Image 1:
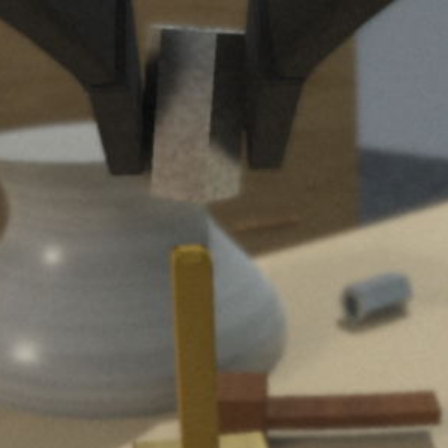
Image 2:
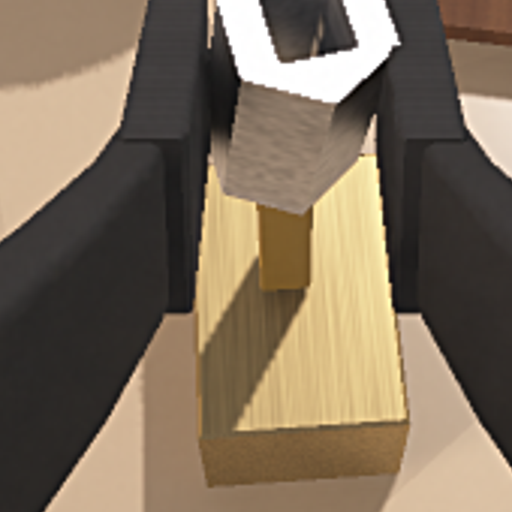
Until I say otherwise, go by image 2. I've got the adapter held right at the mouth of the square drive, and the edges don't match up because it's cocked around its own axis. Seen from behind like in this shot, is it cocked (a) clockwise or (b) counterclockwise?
b
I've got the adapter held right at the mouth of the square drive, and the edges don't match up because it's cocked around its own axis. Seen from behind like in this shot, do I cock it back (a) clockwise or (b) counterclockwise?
a
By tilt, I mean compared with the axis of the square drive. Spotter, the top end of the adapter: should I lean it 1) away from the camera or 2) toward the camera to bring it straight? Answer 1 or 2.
1
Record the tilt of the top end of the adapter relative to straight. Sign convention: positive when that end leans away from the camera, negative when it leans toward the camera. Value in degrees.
-2°
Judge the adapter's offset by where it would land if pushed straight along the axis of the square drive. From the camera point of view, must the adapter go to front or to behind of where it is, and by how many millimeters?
To behind, 10.1 mm
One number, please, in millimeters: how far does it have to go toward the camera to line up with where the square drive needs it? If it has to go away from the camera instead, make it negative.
-10.1 mm
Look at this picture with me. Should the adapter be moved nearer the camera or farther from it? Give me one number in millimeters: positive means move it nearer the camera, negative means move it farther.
-10.1 mm
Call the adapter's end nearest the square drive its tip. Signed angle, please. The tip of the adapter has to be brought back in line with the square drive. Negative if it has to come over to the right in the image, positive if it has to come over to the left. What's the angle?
-6°
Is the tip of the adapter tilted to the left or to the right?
The tip is tilted to the left.
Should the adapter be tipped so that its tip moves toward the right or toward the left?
Its tip should move toward the right.
